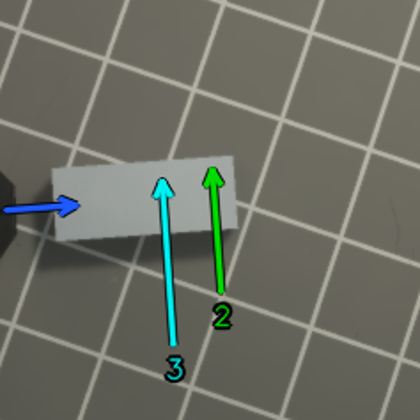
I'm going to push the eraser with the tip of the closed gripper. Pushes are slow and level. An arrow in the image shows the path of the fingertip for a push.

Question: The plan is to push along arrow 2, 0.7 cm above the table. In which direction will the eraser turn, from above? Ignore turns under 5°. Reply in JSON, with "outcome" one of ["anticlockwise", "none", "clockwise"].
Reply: {"outcome": "anticlockwise"}

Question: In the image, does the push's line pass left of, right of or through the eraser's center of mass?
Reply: Right of it

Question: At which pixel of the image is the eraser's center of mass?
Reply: (146, 197)

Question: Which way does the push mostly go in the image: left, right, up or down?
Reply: up

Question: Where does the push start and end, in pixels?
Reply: From (221, 291) to (212, 170)
